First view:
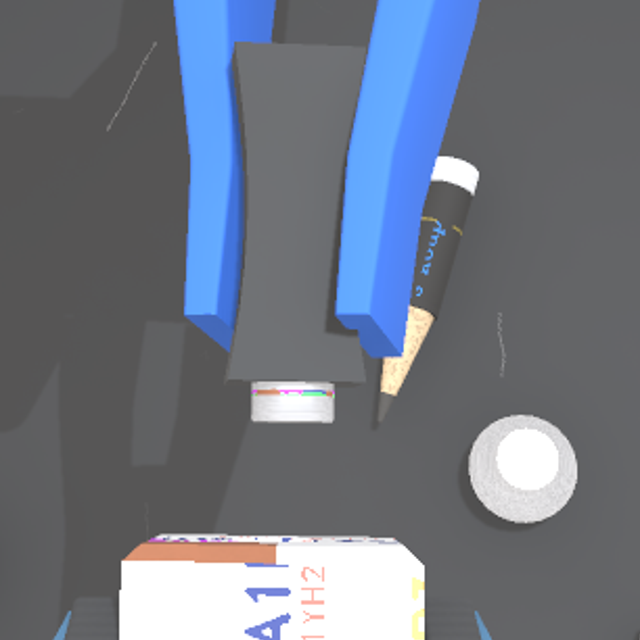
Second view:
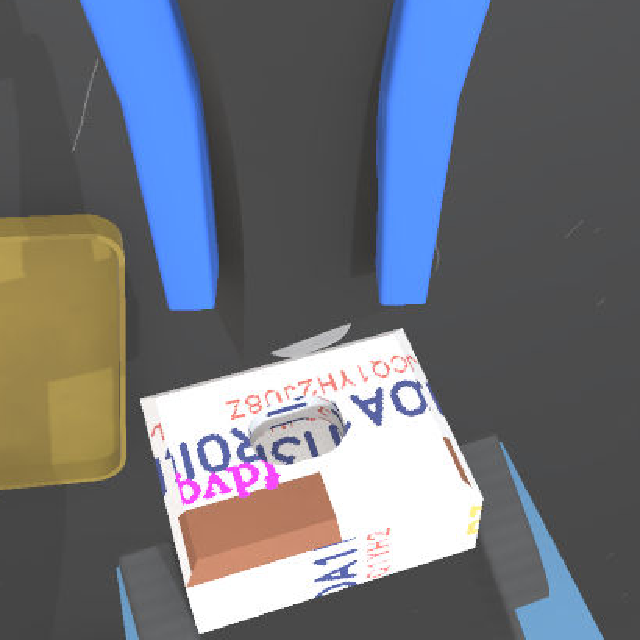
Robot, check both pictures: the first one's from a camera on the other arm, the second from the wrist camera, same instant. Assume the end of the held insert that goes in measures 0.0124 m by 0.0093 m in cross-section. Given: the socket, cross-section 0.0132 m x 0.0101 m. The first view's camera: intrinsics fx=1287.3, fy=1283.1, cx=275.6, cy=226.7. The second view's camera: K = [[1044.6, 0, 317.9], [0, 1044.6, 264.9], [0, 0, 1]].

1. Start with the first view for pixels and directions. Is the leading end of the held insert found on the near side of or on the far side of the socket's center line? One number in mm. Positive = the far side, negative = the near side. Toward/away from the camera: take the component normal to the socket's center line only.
3.7
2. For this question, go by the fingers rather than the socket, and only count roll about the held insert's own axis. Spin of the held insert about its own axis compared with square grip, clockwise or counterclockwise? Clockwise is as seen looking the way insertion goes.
counterclockwise
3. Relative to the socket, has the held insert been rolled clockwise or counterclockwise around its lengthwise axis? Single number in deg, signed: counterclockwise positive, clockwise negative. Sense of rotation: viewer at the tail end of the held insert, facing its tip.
7
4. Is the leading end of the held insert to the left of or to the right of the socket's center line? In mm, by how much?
2.8 mm right
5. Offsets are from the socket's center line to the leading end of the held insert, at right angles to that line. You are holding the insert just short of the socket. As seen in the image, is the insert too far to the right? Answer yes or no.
Yes
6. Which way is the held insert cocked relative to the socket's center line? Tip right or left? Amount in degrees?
0°
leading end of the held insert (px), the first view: (292, 422)
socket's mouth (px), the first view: (272, 539)
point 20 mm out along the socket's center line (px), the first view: (274, 401)
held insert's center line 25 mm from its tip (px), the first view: (294, 259)
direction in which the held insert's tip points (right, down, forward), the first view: [-0.01, 0.98, -0.19]
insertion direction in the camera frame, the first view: [-0.01, 0.98, -0.19]
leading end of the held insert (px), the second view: (302, 325)
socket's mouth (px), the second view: (296, 429)
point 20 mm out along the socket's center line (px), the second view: (289, 338)
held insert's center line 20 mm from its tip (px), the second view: (295, 213)
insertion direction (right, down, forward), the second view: [0.03, 0.67, 0.74]
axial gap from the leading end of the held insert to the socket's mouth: 17.2 mm
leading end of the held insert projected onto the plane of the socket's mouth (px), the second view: (307, 402)
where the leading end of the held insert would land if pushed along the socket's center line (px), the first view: (291, 538)
